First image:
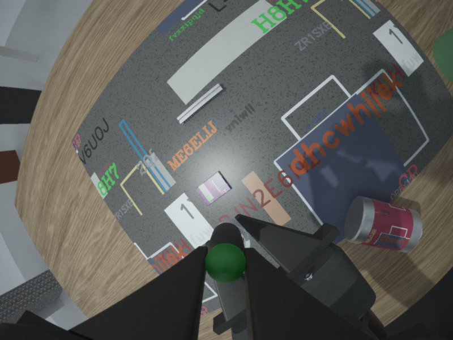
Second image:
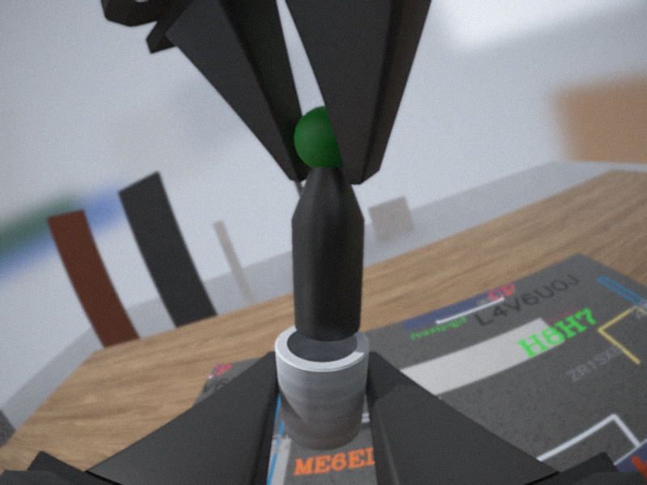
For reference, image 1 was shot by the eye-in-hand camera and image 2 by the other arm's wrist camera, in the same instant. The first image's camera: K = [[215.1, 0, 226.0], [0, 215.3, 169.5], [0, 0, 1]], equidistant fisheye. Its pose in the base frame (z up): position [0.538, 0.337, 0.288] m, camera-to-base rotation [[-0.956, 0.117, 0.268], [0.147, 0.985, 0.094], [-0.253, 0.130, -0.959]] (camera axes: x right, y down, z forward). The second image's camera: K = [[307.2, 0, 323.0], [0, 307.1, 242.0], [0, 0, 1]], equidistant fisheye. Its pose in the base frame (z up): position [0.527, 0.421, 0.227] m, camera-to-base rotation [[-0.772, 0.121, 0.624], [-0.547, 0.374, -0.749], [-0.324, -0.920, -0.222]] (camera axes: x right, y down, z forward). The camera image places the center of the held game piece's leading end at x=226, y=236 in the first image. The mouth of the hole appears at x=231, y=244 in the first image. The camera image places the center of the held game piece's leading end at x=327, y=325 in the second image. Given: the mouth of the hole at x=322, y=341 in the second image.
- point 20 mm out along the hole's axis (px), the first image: x=231, y=256
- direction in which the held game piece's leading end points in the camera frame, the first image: [0.01, 0.09, 1.00]
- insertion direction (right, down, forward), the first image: [0.01, 0.09, 1.00]
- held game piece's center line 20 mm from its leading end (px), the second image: x=328, y=234
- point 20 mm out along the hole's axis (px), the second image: x=322, y=247
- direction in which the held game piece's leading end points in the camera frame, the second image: [0.00, 0.97, 0.24]
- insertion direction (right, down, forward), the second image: [0.00, 0.97, 0.24]
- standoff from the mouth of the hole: 1.2 mm
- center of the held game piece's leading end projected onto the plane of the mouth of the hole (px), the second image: x=327, y=330
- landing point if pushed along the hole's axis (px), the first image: x=226, y=236

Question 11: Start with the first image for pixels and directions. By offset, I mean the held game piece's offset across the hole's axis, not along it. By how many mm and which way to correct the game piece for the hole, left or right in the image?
2.3 mm right

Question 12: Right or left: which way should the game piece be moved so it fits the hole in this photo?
right

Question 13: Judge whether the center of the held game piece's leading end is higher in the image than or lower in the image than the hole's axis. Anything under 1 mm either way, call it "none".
higher

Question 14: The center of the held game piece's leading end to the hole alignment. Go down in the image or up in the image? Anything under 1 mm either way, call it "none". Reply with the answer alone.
down

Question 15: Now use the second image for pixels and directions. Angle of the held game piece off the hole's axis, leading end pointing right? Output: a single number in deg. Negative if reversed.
0.0
